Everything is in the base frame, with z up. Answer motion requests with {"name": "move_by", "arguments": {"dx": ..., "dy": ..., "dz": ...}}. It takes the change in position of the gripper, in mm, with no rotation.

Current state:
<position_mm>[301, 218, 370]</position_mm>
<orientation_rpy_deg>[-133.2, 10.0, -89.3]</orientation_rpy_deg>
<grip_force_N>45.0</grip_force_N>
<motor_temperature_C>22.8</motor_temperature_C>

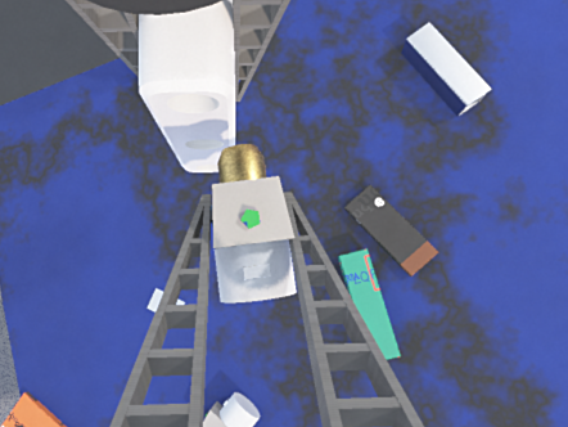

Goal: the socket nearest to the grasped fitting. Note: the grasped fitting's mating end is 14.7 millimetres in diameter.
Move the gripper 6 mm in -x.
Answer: {"name": "move_by", "arguments": {"dx": -6, "dy": 0, "dz": 0}}
